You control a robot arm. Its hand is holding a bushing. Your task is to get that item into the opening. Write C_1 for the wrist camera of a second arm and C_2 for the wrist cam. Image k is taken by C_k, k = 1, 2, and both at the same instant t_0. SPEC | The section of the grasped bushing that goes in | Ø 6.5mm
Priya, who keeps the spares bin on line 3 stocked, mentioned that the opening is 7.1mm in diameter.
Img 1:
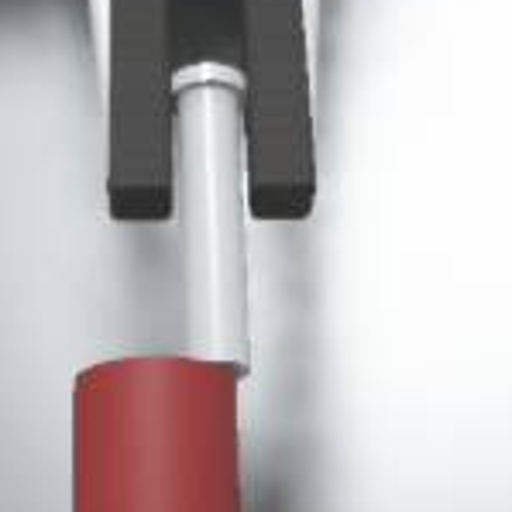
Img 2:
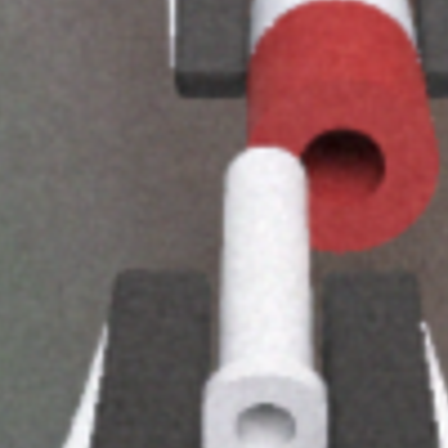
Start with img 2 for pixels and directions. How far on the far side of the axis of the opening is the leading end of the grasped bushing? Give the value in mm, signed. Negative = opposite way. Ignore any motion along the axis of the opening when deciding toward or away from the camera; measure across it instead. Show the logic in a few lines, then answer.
Img 2: leading end at (265, 182), opening at (342, 167)
Img 1: leading end at (218, 372), opening at (154, 382)
Let g be the gap along the axis, d the offset away from img 2's camera, and s the offset to the right in img 2
s ≈ -6.2 mm
In img 2 it looks 0.7 mm out along the axis: 0.44 g + 0.9 d + 0.04 s = 0.7
In img 1 it looks 0.9 mm out along the axis: 0.95 g - 0.32 d + 0.01 s = 0.9
Solving: g = 1.2 mm, d = 0.5 mm
Answer: 0.5
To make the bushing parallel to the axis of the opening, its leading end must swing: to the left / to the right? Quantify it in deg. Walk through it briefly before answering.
Leading end at (265, 182)
30 mm back along its center line: (265, 401)
If it were straight, that would be at (264, 384)
The difference has a component of 0.2 px to the left
At about 15.26 px/mm, that's 0.2 / 15.26 = 0.0 mm
Its back end leans asin(0.0 / 30) = 0° that way
Answer: 0°
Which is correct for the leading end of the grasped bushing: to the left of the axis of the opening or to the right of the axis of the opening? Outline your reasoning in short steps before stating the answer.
Leading end at (265, 182), opening at (342, 167)
Gap along the axis ≈ 1.2 mm
Pushed straight in, it lands at (265, 175)
Its miss has a component of 76.5 px to the left
Scale that way ≈ 12.38 px/mm
Offset = 76.5 / 12.38 = 6.2 mm
Answer: left
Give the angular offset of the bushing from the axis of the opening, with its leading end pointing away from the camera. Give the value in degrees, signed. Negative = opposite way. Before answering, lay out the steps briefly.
Leading end at (265, 182)
30 mm back along its center line: (265, 401)
If it were straight, that would be at (264, 384)
The difference has a component of 17.2 px further from the camera
At about 12.58 px/mm, that's 17.2 / 12.58 = 1.4 mm
Its back end leans asin(1.4 / 30) = 3° that way, so its leading end points nearer to the camera
Answer: -3
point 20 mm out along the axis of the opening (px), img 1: (152, 196)
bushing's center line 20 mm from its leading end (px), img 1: (211, 191)
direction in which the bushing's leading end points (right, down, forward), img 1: [0.00, 0.87, -0.50]
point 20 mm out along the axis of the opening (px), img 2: (352, 290)
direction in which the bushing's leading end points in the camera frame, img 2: [0.02, -0.30, 0.95]
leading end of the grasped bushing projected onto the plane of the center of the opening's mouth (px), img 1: (218, 384)
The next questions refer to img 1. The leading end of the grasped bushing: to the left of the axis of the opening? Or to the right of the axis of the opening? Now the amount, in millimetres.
6.1 mm right
